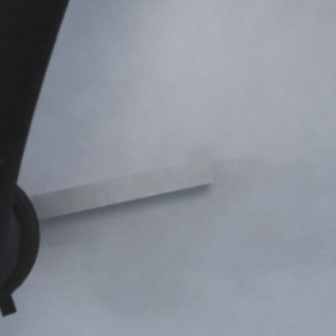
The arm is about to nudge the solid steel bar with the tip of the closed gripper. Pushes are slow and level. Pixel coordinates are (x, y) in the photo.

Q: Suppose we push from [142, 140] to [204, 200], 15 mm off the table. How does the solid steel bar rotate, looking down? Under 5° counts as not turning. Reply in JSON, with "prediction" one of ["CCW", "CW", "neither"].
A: {"prediction": "CW"}
